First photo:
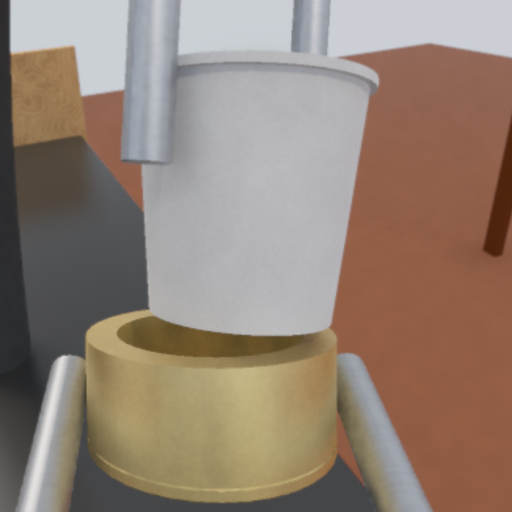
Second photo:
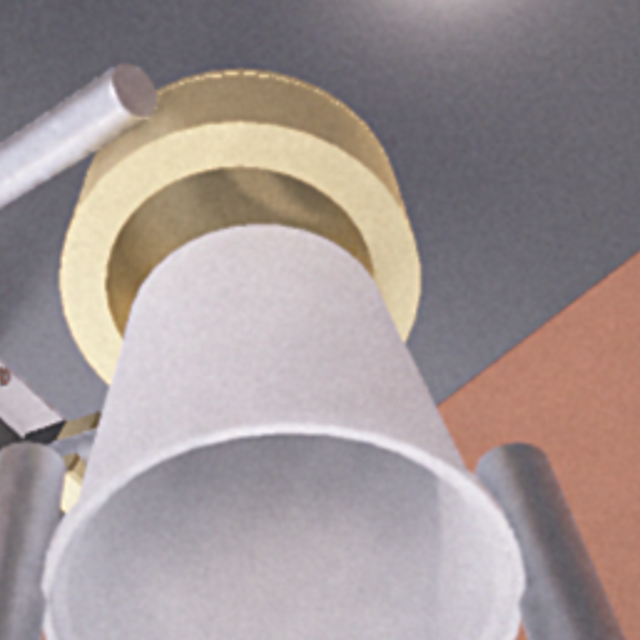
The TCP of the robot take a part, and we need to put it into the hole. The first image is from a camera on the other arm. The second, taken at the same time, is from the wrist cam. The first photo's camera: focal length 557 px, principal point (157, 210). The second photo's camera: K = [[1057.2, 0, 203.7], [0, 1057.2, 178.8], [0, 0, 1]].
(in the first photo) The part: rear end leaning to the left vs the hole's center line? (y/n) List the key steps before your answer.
Leading end at (238, 313)
50 mm back along its center line: (250, 87)
If it were straight, that would be at (236, 87)
The difference has a component of 13.4 px to the right
At about 4.59 px/mm, that's 13.4 / 4.59 = 2.9 mm
Its rear end leans asin(2.9 / 50) = 3° that way, so its leading end points to the left
Final answer: No
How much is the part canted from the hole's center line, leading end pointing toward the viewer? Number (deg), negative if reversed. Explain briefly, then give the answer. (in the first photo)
Leading end at (238, 313)
50 mm back along its center line: (250, 87)
If it were straight, that would be at (236, 87)
The difference has a component of 0.4 px away from the viewer
At about 0.88 px/mm, that's 0.4 / 0.88 = 0.5 mm
Its rear end leans asin(0.5 / 50) = 1° that way, so its leading end points toward the viewer
Final answer: 1
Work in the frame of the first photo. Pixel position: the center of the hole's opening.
(208, 330)
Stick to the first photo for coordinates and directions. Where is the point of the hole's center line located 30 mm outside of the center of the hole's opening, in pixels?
(207, 197)
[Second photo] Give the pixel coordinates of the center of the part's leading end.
(258, 337)
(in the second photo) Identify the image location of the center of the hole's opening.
(239, 289)
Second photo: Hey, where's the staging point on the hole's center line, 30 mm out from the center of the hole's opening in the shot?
(238, 408)
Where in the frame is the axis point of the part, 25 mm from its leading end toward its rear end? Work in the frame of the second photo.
(267, 449)
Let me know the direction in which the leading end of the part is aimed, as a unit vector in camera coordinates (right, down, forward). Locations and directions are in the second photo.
[-0.01, -0.45, 0.89]
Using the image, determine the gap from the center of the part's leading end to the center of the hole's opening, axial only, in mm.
4.3 mm
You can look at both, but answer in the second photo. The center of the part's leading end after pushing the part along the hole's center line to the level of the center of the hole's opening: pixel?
(257, 322)
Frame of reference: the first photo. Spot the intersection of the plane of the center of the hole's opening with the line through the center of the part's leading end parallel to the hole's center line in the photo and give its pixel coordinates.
(238, 332)
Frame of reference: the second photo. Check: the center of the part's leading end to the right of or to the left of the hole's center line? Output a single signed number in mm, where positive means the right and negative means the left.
2.8
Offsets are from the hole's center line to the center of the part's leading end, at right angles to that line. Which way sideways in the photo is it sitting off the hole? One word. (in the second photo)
right
